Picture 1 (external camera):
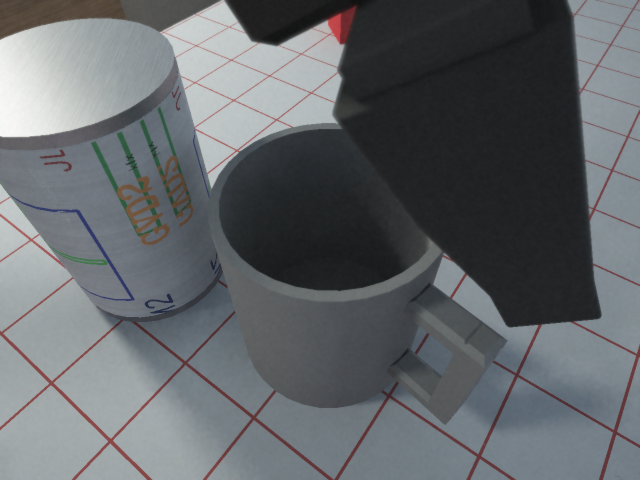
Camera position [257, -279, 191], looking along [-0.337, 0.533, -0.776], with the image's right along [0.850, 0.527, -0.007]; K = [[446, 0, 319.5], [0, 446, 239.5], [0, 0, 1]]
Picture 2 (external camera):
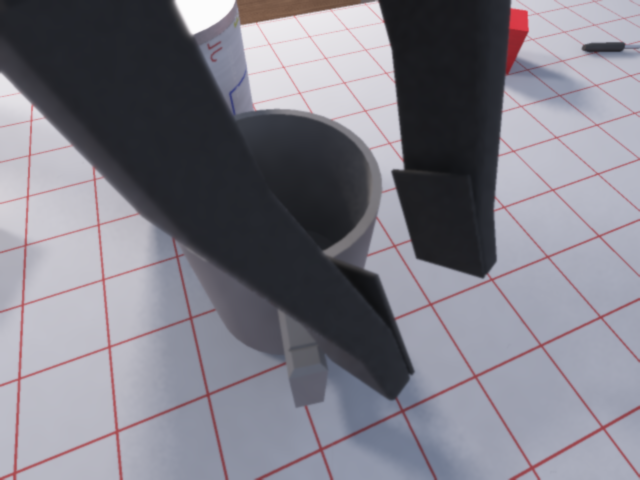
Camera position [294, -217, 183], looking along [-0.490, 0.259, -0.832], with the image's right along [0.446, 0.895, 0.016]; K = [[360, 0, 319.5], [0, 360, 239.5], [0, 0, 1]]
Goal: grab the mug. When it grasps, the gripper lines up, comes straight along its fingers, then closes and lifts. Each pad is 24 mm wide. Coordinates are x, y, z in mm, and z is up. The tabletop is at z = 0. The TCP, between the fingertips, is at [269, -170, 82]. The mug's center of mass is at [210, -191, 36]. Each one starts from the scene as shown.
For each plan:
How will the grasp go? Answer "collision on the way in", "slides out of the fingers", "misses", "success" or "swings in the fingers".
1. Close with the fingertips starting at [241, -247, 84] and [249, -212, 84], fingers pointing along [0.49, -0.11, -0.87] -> collision on the way in
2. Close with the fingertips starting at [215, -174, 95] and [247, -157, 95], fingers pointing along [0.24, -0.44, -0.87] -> misses
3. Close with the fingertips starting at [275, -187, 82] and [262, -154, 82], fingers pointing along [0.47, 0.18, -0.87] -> misses
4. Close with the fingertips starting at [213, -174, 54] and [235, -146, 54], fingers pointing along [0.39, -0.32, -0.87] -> collision on the way in
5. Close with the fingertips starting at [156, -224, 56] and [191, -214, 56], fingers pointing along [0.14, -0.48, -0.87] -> collision on the way in
